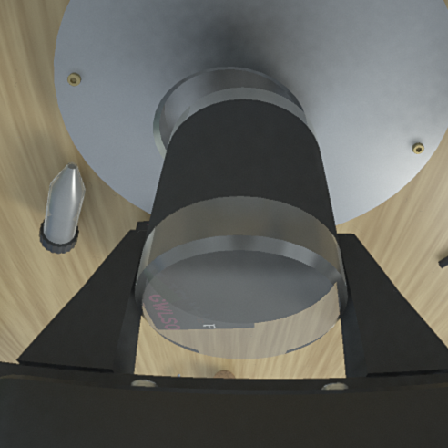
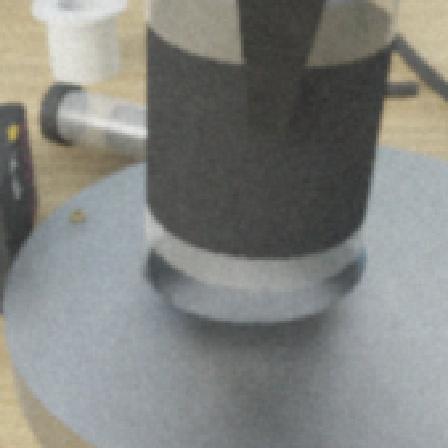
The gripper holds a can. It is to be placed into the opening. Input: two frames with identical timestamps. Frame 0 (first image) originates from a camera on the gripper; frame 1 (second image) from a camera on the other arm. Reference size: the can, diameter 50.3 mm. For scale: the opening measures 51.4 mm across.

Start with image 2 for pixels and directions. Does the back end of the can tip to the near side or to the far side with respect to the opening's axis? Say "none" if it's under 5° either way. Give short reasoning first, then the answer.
If it were straight, the can would be seen about 57° from end-on
It's seen about 57° from end-on
Its back end leans 57 - 57 = 0°
=> none

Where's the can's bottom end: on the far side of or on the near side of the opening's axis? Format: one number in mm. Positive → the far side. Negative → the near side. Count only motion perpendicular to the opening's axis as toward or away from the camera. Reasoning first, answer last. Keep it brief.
Image 2: leading end at (253, 233), opening at (251, 252)
Image 1: leading end at (243, 150), opening at (229, 135)
Let g be the gap along the axis, d the offset away from image 2's camera, and s the offset to the right in image 2
s ≈ 0.2 mm
In image 2 it looks 4.6 mm out along the axis: 0.83 g + 0.56 d = 4.6
In image 1 it looks 5.1 mm across the axis (right is positive): -1.0 d - 0.07 s = 5.1
Solving: g = 9.0 mm, d = -5.1 mm
=> -5.1

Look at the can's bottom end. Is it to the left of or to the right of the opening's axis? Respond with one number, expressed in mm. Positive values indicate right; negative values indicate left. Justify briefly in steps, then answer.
Leading end at (253, 233), opening at (251, 252)
Gap along the axis ≈ 9.0 mm
Pushed straight in, it lands at (252, 264)
Its miss has a component of 0.8 px right
Scale that way ≈ 4.15 px/mm
Offset = 0.8 / 4.15 = 0.2 mm
=> 0.2
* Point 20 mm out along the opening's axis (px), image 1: (227, 172)
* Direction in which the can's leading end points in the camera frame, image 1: [0.00, -0.77, 0.64]
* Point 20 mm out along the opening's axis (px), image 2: (252, 180)
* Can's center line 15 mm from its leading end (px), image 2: (257, 177)
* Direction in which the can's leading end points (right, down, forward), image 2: [-0.03, 0.81, 0.59]
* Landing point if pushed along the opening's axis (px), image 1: (244, 135)
